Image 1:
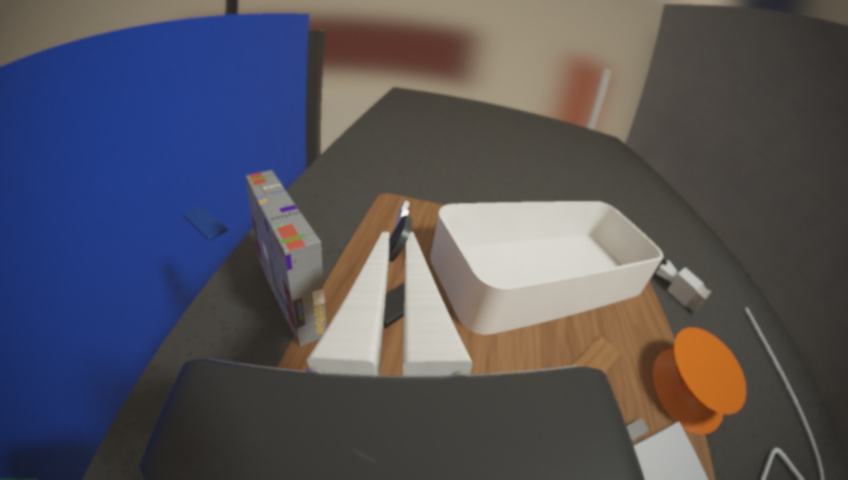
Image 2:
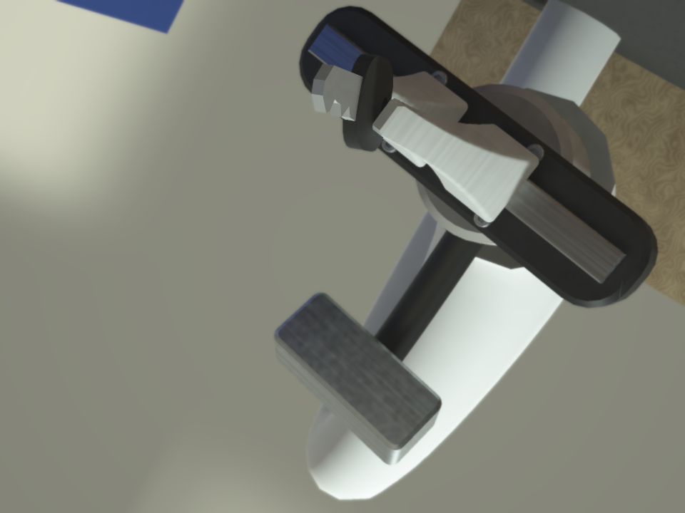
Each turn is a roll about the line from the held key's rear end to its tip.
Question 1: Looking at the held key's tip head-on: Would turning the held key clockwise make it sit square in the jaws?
Yes
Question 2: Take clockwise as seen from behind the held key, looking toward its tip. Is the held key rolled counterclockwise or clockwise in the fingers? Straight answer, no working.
Clockwise
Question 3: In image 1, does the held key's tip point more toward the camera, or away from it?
Away
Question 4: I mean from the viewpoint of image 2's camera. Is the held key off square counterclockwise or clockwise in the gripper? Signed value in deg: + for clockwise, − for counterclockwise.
-28
